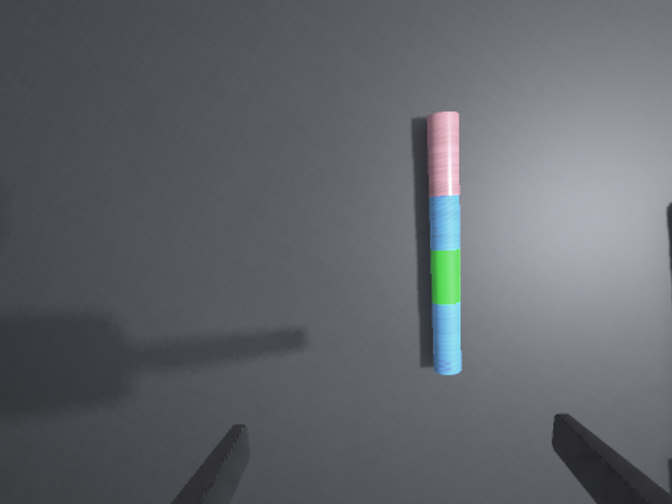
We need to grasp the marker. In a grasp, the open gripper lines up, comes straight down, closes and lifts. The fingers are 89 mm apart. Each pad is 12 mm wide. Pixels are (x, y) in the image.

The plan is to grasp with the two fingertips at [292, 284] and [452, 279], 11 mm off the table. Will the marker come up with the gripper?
No.
